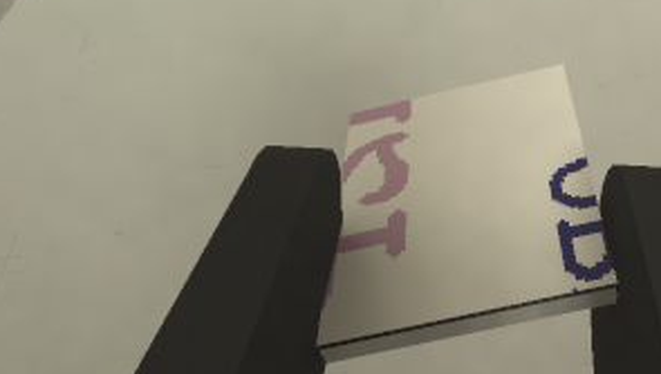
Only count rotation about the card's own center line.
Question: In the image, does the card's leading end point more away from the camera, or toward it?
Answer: Away

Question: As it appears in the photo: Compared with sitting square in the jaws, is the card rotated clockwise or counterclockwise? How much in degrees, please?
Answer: 17° counterclockwise

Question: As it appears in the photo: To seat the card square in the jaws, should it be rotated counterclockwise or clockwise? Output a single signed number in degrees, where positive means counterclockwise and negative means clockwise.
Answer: -17

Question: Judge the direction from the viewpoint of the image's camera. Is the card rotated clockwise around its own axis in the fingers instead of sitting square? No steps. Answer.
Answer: No
